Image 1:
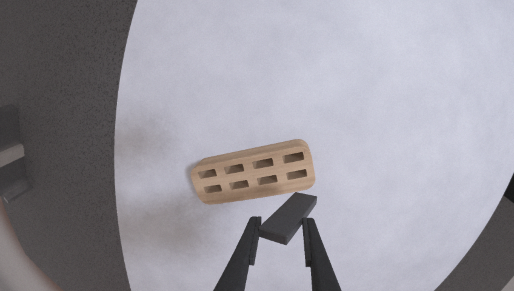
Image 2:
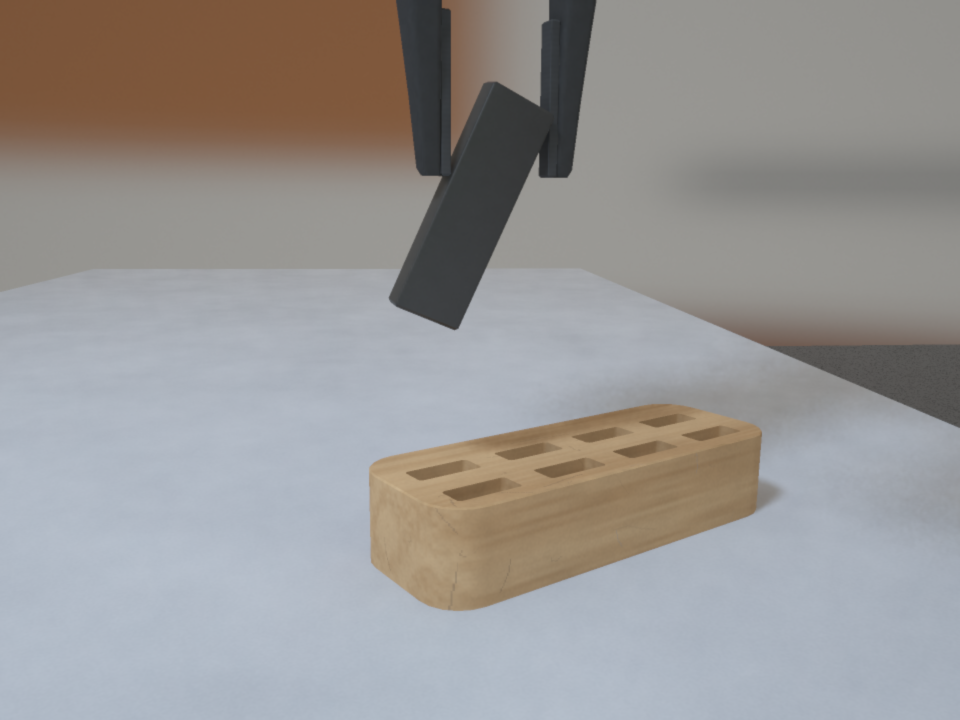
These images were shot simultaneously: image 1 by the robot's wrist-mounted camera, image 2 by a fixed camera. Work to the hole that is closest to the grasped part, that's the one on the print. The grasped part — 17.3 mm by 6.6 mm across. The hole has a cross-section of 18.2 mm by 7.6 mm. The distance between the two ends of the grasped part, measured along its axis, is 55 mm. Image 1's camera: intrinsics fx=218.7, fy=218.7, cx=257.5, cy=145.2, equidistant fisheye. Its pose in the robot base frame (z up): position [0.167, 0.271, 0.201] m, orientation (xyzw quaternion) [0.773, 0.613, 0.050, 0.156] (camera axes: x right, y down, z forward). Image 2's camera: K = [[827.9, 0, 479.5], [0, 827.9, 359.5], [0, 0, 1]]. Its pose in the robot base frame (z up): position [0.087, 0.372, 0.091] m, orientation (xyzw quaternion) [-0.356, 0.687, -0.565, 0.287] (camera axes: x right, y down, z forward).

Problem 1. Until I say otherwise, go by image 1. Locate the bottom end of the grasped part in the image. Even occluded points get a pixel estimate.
(305,197)
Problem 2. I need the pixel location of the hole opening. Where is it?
(296,174)
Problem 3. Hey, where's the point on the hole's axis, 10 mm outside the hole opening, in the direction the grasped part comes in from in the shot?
(297,179)
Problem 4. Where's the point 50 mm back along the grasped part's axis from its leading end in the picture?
(275,232)
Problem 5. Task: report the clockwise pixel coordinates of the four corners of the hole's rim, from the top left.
(285,172), (306,168), (307,176), (287,180)
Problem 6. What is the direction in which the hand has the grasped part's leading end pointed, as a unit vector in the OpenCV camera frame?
[0.51, -0.18, 0.84]
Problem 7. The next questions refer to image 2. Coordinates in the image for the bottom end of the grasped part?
(422,316)
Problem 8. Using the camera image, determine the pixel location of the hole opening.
(443,469)
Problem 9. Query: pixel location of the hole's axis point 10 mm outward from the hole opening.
(443,430)
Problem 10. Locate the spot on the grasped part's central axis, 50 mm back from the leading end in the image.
(511,118)
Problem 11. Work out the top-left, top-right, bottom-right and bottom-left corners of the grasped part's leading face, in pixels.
(389,301), (447,325), (454,330), (396,306)
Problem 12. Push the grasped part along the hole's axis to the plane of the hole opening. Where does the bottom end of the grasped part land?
(423,471)
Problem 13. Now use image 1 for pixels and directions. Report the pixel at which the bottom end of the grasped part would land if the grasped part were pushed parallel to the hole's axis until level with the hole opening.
(302,175)
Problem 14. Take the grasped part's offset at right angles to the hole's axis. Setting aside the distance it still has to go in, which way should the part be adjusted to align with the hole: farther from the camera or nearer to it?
Nearer
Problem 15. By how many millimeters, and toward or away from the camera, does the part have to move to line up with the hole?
2 mm toward the camera.
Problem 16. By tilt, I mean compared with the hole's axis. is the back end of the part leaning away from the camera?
no
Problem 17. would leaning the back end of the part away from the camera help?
yes
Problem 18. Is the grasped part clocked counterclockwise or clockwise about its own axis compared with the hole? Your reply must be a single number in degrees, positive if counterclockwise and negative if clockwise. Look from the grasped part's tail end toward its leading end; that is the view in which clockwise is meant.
-13
